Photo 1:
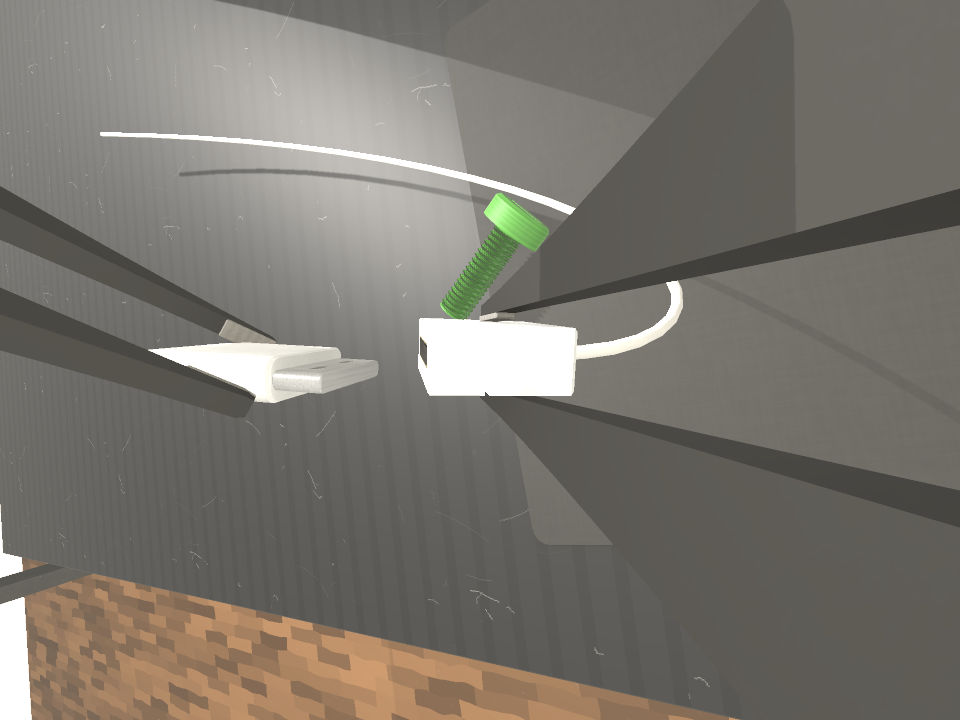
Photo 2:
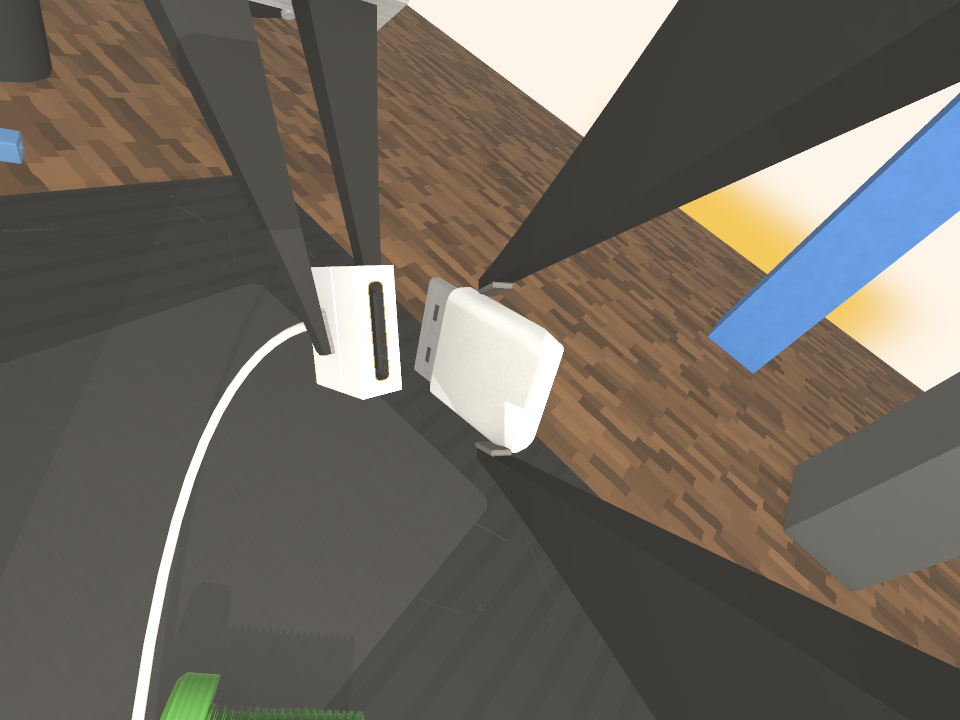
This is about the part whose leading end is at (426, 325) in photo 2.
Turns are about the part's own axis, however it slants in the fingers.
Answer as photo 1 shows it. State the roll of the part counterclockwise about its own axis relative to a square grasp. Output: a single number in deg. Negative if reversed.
-13

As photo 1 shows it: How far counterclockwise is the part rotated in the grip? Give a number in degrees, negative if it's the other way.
-13

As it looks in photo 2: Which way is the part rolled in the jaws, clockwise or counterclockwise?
Counterclockwise

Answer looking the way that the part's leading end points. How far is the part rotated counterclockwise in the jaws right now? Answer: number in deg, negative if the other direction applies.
13
